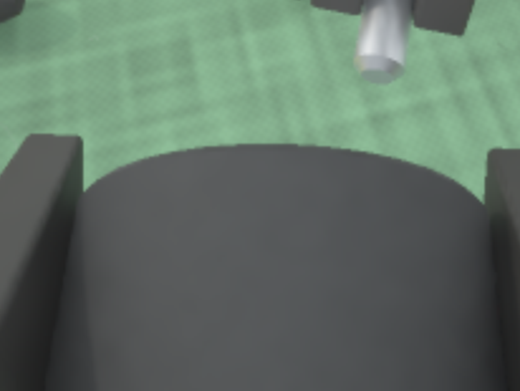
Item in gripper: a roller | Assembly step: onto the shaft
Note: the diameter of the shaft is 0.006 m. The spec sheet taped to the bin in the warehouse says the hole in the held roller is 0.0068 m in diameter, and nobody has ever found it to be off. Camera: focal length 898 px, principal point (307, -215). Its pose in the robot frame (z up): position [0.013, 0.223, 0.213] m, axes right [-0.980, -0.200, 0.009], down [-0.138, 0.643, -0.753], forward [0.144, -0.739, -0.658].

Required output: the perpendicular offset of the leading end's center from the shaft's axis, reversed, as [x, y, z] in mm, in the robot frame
[-7.5, 0.4, 3.7]

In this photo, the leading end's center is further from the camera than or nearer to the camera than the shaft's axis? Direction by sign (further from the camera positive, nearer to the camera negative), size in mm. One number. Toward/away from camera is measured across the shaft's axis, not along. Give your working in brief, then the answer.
Leading end at (283, 216), shaft at (377, 76)
Gap along the axis ≈ 15.4 mm
Pushed straight on, it lands at (312, 79)
Its miss has a component of 16.1 px further from the camera
Scale that way ≈ 3.83 px/mm
Offset = 16.1 / 3.83 = 4.2 mm
Final answer: 4.2

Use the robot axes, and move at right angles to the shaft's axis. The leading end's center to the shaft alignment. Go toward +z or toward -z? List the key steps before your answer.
Move to the right ≈ 7.2 mm, along [-1.00, -0.01, -0.06]
Move further from the camera ≈ -4.2 mm, along [0.06, -0.10, -0.99]
z: 7.2 × -0.06 + -4.2 × -0.99 = 3.7 mm
Final answer: +z

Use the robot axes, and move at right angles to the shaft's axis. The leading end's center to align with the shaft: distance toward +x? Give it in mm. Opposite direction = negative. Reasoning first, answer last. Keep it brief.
Move to the right ≈ 7.2 mm, along [-1.00, -0.01, -0.06]
Move further from the camera ≈ -4.2 mm, along [0.06, -0.10, -0.99]
x: 7.2 × -1.0 + -4.2 × 0.06 = -7.5 mm
Final answer: -7.5

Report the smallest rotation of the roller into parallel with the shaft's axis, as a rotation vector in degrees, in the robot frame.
[1, -1, -10]

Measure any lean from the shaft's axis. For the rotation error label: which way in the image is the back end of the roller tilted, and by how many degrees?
Right, 10°

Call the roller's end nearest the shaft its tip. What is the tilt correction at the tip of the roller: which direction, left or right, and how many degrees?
Right, 10°
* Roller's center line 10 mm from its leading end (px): (279, 325)
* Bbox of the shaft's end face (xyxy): [361, 68, 393, 84]
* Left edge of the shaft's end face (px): (361, 73)
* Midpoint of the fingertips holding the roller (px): (282, 239)
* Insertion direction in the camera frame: [0.20, -0.72, 0.67]
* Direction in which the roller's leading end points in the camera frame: [0.02, -0.74, 0.67]
